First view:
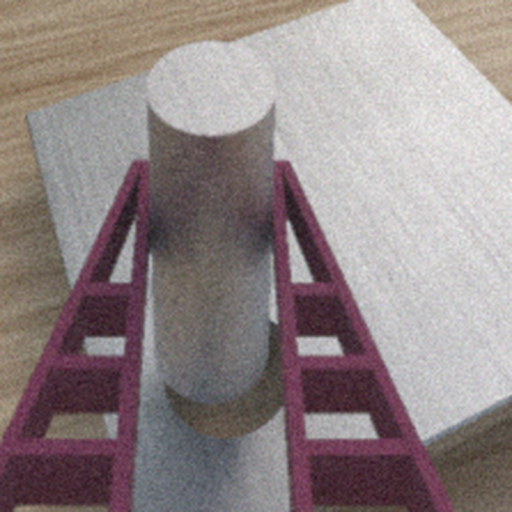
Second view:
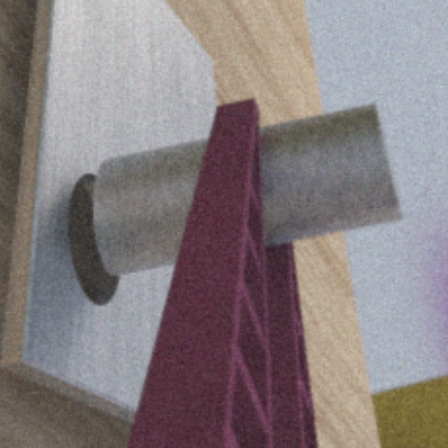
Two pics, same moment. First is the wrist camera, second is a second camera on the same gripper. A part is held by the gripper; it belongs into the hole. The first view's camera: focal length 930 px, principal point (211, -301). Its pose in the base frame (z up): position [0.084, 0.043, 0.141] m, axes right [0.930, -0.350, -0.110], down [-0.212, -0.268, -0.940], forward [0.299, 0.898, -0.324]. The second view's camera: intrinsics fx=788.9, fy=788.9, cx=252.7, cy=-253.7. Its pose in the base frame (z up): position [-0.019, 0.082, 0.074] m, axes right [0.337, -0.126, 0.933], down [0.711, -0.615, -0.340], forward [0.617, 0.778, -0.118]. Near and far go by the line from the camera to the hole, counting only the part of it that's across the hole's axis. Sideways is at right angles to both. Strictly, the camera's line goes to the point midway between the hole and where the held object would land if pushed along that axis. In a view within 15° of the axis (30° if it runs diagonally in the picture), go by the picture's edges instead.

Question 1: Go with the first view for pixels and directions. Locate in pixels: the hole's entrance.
(228, 368)
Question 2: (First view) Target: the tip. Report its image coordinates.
(211, 343)
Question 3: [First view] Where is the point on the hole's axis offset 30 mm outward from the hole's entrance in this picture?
(204, 205)
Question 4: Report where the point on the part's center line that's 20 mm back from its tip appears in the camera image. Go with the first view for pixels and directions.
(211, 236)
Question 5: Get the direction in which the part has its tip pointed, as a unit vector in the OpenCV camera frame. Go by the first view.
[0.00, 0.95, 0.33]
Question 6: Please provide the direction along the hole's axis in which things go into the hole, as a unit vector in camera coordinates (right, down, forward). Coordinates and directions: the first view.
[0.11, 0.94, 0.32]
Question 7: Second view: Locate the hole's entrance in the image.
(96, 236)
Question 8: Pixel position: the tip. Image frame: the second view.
(112, 215)
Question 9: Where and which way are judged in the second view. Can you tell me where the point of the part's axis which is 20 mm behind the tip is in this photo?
(233, 190)
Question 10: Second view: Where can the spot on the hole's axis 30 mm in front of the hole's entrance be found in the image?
(272, 184)
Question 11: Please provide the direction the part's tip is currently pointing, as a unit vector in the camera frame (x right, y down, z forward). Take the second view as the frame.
[-0.97, 0.24, 0.08]
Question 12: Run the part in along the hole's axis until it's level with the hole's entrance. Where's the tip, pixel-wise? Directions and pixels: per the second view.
(92, 221)
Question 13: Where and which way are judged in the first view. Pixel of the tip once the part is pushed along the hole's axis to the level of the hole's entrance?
(213, 361)
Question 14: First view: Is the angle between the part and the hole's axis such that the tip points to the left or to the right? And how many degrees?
6.2° left
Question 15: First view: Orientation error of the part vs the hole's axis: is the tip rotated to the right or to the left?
Left
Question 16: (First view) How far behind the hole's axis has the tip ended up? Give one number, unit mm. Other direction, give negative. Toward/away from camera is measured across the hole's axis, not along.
1.4
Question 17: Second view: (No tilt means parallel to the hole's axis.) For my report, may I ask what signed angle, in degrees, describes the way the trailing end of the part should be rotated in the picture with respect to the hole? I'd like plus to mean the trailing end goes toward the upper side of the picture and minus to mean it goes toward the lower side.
+4.4°
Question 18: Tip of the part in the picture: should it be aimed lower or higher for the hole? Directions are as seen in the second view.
lower
